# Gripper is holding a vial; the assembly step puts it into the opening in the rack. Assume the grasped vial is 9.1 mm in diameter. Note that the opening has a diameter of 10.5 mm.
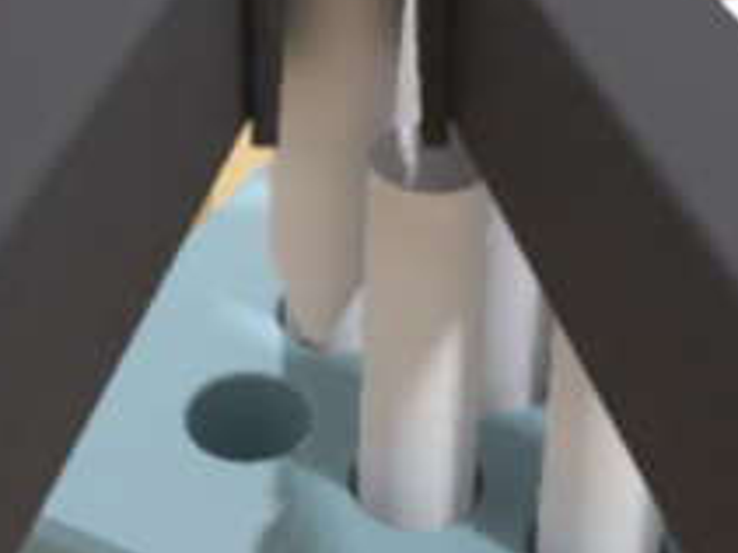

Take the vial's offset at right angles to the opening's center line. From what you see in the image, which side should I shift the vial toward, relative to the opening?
The left
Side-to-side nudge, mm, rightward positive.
-5.4 mm
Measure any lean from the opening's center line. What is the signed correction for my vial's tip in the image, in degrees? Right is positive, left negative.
3°
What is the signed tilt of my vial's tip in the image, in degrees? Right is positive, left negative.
-3°
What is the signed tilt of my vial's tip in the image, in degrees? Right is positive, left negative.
-3°
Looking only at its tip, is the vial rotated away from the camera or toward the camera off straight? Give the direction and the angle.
Toward the camera, 5°
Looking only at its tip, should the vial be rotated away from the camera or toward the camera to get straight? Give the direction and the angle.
Away from the camera, 5°
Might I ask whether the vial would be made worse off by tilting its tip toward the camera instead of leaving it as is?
Yes
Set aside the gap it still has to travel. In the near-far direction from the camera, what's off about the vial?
It's too near the camera.
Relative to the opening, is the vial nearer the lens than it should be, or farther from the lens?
Nearer
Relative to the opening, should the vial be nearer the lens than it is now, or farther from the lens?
Farther
